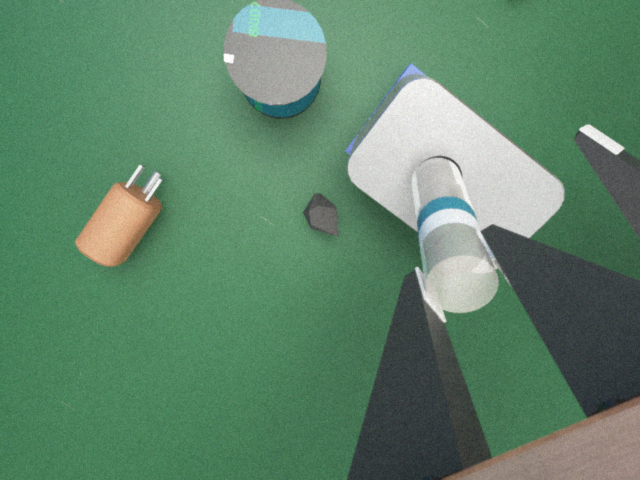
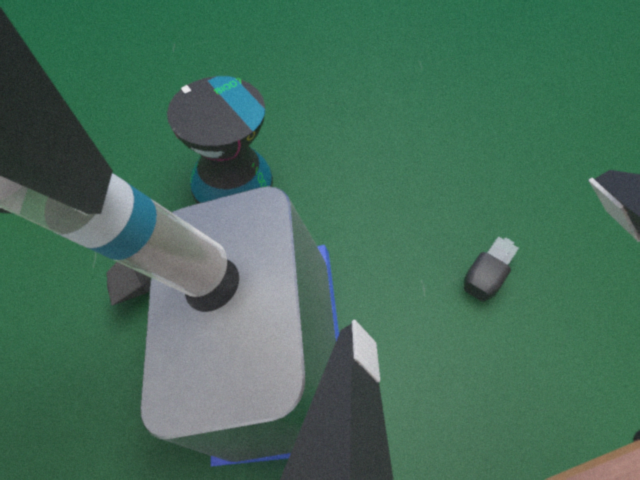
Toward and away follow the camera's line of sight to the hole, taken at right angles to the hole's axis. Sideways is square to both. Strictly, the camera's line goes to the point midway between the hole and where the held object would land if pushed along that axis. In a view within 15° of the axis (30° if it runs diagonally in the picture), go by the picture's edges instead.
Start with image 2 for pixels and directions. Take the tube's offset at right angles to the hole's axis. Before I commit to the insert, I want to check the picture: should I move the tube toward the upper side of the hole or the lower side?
Move it toward the lower side in the picture.
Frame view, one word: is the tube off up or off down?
up
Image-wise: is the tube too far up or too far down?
Too far up
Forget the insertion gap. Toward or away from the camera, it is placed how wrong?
Too far away from the camera
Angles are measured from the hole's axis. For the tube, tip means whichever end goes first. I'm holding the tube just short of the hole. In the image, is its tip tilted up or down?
Up
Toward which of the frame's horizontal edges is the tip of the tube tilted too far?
Toward the top edge
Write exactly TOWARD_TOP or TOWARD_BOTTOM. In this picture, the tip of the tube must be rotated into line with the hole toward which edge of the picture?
TOWARD_BOTTOM
